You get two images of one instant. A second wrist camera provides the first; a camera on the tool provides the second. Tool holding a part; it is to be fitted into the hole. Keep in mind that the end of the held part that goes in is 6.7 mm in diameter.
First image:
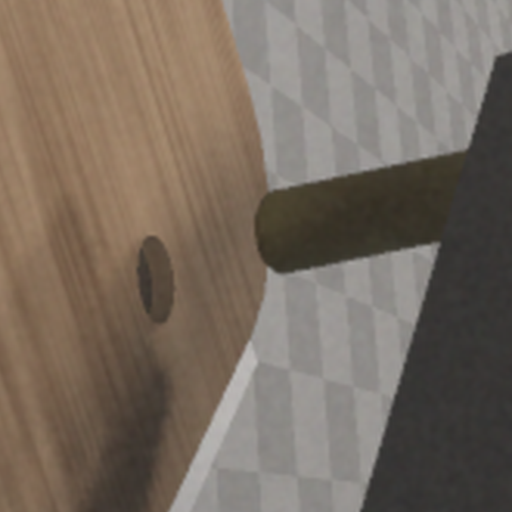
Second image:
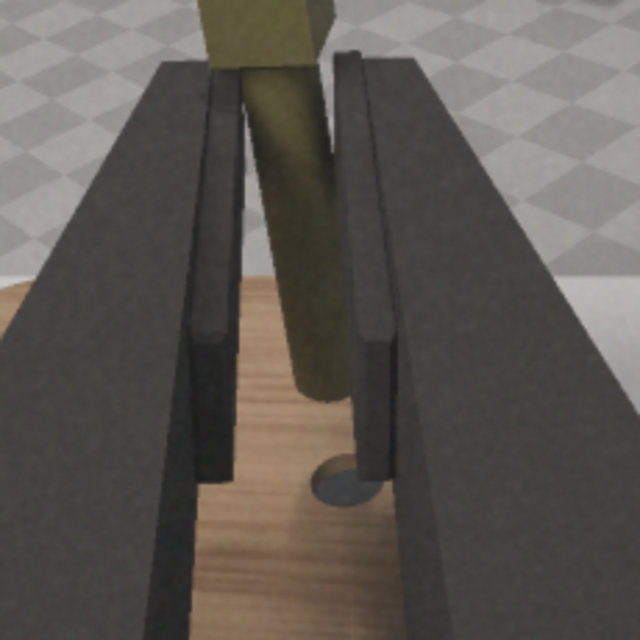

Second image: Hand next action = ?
Move the part 2.5 mm towards the camera. Then push it straight in.

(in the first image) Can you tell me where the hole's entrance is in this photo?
[156, 279]

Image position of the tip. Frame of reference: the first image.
[265, 234]

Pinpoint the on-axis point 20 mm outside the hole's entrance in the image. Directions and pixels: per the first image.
[395, 227]

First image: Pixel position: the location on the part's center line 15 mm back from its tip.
[443, 197]

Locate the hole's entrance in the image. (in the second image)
[347, 479]

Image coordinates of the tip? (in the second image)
[332, 384]

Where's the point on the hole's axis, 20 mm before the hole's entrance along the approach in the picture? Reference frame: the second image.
[315, 297]

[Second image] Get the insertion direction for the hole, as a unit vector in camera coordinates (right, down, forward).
[0.16, 0.91, 0.38]

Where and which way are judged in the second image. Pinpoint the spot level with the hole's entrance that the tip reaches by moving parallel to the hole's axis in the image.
[345, 460]

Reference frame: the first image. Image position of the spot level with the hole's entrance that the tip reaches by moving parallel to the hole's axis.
[163, 256]

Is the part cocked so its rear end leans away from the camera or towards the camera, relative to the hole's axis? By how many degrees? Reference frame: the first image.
0 degrees
